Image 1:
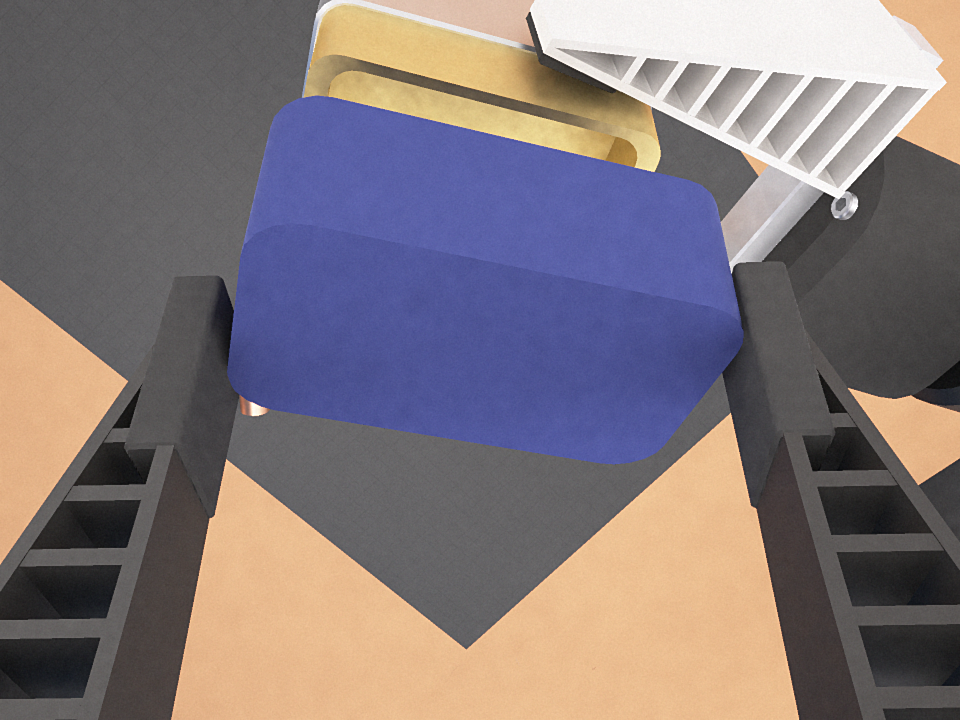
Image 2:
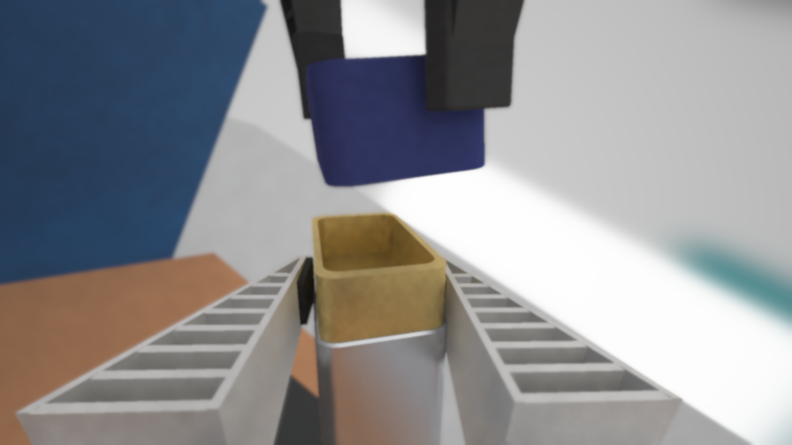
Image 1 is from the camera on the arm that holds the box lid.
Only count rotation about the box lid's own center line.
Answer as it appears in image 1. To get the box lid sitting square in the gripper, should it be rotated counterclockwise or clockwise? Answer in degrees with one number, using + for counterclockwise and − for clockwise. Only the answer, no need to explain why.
17.5
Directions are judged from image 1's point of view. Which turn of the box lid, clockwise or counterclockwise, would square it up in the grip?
Counterclockwise
